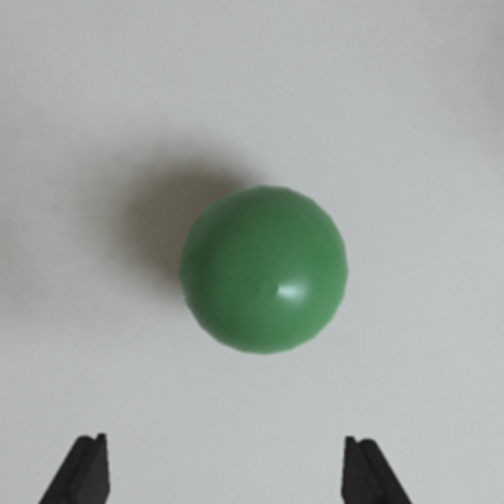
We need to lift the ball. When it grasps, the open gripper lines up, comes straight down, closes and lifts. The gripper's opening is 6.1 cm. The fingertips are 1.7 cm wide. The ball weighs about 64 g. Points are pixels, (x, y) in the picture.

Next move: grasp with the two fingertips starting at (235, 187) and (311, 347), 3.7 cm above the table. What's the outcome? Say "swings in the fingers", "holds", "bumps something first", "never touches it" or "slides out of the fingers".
holds
